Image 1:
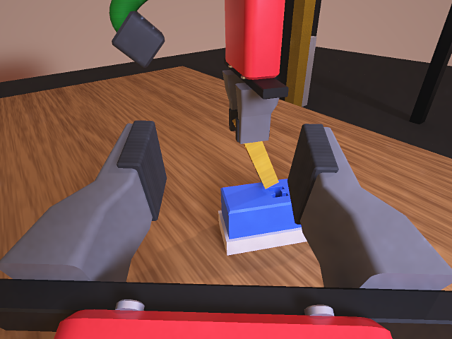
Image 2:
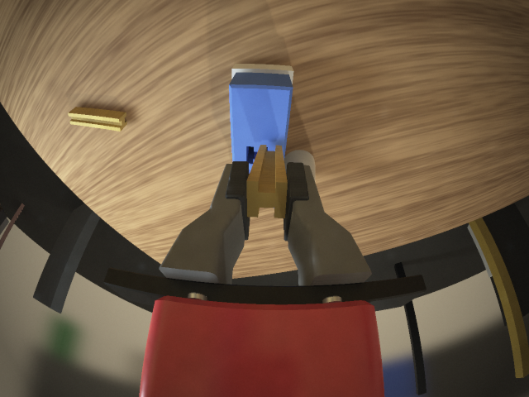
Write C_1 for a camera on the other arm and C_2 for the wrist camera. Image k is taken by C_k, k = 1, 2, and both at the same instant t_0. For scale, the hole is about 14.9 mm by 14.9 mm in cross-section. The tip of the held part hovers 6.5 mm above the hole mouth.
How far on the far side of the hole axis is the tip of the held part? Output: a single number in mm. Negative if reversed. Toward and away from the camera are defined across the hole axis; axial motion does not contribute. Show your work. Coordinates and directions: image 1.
Image 1: tip at (269, 181), hole at (277, 191)
Image 2: tip at (270, 155), hole at (257, 155)
Let g be the gap along the axis, d the offset away from image 1's camera, and s the offset to the right in image 1
s ≈ -8.7 mm
In image 1 it looks 9.0 mm out along the axis: 0.8 g + 0.6 d + 0.01 s = 9.0
In image 2 it looks 9.0 mm across the axis (right is positive): 0.94 d - 0.34 s = 9.0
Solving: g = 6.5 mm, d = 6.4 mm
Answer: 6.4
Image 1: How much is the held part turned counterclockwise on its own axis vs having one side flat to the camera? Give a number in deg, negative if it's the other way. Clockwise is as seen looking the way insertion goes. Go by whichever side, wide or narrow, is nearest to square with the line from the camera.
6
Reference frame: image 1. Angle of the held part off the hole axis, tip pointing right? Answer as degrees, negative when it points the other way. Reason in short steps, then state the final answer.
Tip at (269, 181)
30 mm back along its center line: (259, 158)
If it were straight, that would be at (271, 153)
The difference has a component of 11.6 px left
At about 1.14 px/mm, that's 11.6 / 1.14 = 10.2 mm
Its back end leans asin(10.2 / 30) = 20° that way, so its tip points right
Answer: 20
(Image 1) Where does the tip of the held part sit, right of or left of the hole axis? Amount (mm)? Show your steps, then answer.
Tip at (269, 181), hole at (277, 191)
Gap along the axis ≈ 6.5 mm
Pushed straight in, it lands at (268, 186)
Its miss has a component of 9.3 px left
Scale that way ≈ 1.07 px/mm
Offset = 9.3 / 1.07 = 8.7 mm
Answer: 8.7 mm left
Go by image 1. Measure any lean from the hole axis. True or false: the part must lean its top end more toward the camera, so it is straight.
False
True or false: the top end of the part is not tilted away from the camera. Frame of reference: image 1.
True
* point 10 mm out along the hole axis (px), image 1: (278, 183)
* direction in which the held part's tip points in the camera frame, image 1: [0.40, 0.70, 0.59]
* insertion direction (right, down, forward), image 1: [0.03, 0.84, 0.54]
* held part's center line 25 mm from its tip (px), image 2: (269, 165)
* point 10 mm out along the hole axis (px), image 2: (256, 164)
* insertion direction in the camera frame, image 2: [0.02, -0.73, 0.68]
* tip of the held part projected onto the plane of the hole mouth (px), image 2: (270, 149)
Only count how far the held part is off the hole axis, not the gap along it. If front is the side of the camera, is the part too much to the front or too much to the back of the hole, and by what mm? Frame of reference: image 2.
Too much to the front, 5.6 mm.
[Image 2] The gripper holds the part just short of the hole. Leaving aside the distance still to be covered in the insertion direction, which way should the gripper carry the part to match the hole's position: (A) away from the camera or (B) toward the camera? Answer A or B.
A
